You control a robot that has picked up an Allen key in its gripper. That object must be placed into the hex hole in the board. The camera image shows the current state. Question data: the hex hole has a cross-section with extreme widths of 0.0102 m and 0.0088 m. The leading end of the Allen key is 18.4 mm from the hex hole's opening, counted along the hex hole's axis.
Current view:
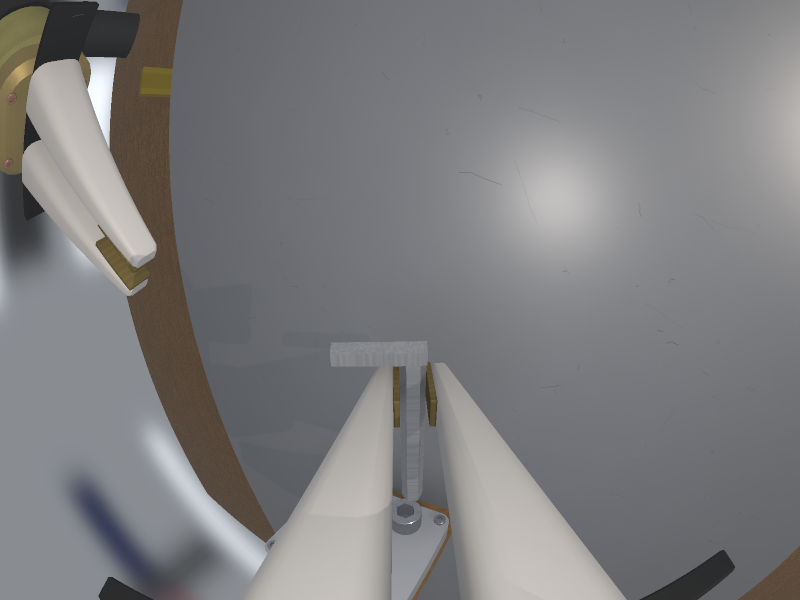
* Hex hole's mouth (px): (405, 510)
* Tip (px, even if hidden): (412, 494)
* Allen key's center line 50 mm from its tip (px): (412, 418)
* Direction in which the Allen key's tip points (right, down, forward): [0.02, 0.95, 0.33]
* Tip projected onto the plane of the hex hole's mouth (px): (411, 514)

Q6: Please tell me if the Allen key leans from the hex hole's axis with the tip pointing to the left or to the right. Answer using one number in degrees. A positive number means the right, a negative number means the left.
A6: 0

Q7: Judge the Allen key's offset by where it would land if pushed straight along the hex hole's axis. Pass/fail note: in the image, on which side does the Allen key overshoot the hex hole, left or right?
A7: Right

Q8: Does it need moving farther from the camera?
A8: Yes.
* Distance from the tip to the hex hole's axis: 4 mm
